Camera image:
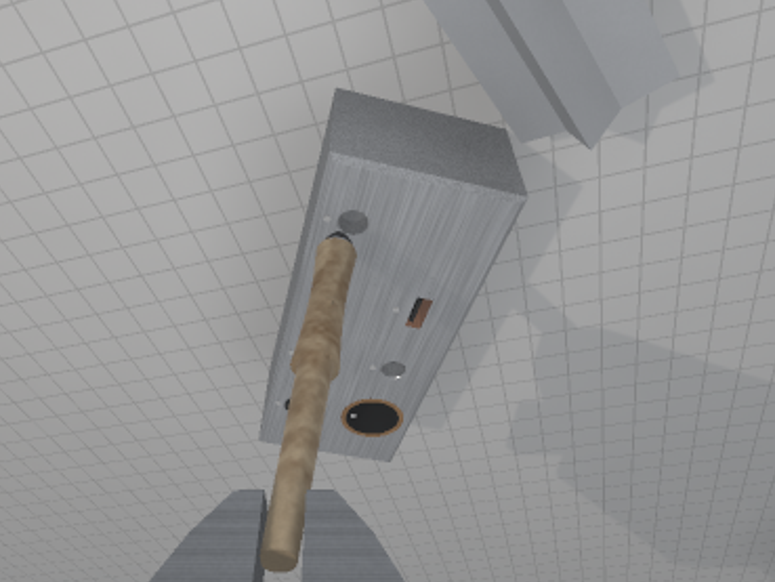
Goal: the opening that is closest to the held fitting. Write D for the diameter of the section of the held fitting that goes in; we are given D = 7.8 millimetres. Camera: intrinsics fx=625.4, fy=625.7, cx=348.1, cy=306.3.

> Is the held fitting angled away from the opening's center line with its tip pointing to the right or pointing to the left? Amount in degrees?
4° right
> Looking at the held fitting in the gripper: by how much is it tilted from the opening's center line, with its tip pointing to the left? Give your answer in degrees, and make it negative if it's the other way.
-4
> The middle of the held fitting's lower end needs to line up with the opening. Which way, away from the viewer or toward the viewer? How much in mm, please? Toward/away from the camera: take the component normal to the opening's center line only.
0.6 mm toward
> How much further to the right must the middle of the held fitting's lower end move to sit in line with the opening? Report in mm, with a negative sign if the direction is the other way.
3.5
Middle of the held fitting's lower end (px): (339, 238)
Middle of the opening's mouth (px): (353, 223)
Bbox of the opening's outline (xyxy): [338, 211, 367, 235]
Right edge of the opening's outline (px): (368, 224)
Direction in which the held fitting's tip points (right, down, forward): [0.10, -0.68, 0.72]
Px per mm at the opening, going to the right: 3.7
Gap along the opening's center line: 6.2 mm
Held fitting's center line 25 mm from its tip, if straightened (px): (335, 303)
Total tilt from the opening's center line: 4°
